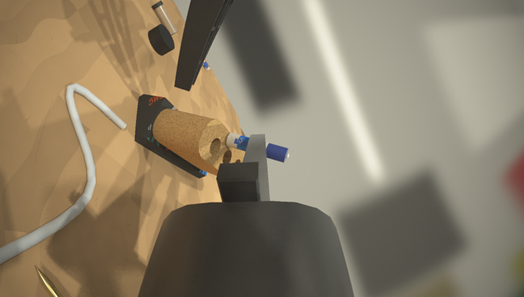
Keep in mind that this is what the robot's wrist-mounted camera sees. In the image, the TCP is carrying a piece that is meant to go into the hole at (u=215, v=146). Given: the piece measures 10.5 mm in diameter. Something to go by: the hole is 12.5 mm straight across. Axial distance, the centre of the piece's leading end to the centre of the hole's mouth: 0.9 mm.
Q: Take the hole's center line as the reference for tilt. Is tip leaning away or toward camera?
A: toward
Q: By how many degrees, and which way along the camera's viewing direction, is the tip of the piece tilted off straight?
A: 9.3° toward the camera
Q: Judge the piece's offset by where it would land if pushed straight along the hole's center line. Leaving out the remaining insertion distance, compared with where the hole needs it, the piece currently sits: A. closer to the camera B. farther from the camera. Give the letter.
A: B
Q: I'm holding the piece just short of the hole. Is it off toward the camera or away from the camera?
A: It's off away from the camera.
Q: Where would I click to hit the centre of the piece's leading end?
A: [229, 139]
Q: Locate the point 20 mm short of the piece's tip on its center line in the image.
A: [254, 146]
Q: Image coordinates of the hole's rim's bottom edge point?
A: [212, 155]
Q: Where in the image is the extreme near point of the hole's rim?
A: [210, 145]
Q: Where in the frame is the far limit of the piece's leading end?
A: [231, 140]
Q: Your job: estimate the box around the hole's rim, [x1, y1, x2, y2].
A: [209, 137, 220, 155]
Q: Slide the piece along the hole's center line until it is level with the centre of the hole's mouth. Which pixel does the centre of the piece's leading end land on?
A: [228, 139]
